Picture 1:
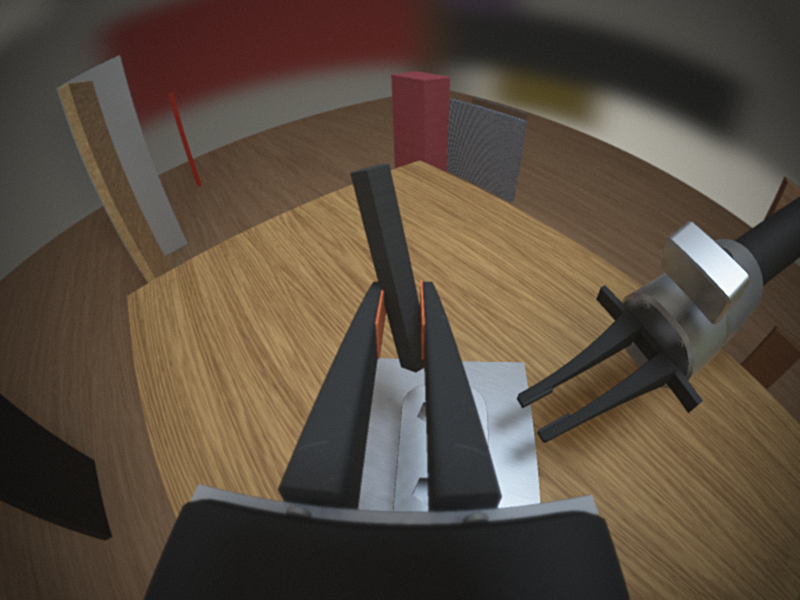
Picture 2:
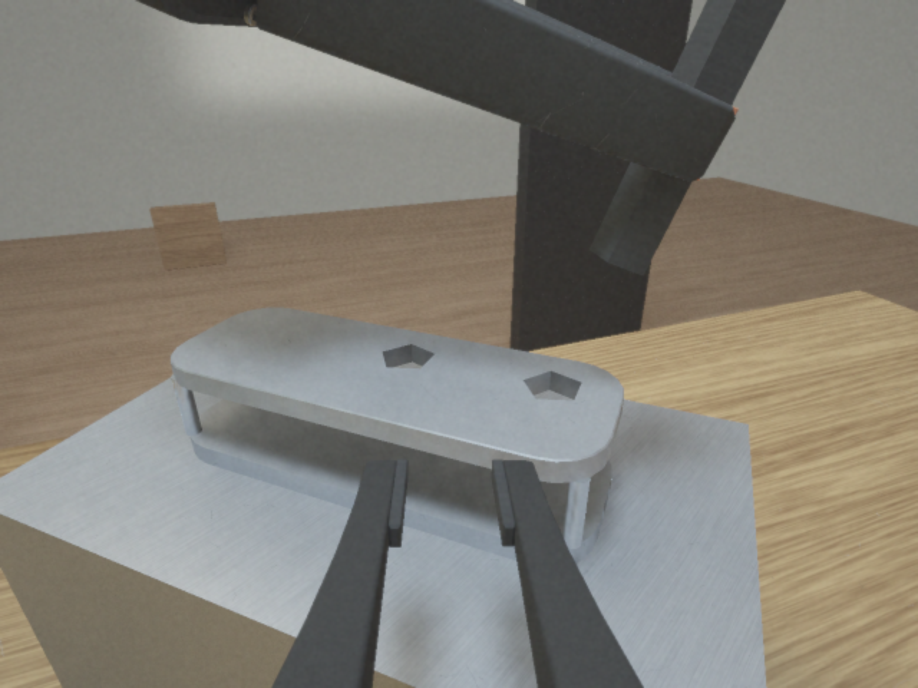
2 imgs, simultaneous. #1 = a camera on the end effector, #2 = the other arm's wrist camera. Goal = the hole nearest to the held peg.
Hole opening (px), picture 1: (431, 413)
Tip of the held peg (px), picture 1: (416, 362)
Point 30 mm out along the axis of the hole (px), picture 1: (434, 388)
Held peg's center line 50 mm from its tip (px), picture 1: (395, 273)
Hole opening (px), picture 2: (553, 386)
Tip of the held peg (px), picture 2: (618, 262)
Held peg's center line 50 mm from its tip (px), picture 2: (718, 62)
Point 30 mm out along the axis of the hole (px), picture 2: (561, 286)
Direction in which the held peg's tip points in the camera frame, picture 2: [-0.35, 0.86, 0.36]
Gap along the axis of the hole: 34.8 mm
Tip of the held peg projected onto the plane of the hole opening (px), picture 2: (603, 378)
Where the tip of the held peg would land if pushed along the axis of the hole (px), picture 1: (415, 393)
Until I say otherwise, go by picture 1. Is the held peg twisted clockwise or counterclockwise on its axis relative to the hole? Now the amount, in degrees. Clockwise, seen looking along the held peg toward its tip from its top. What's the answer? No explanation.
Counterclockwise, 3°
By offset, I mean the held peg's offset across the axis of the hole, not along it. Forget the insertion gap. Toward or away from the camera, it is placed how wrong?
Too far away from the camera
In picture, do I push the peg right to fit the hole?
Yes
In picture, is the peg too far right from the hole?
No
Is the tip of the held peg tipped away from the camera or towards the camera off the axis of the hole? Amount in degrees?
Towards, 18°
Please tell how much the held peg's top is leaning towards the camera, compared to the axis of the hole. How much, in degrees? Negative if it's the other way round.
-18
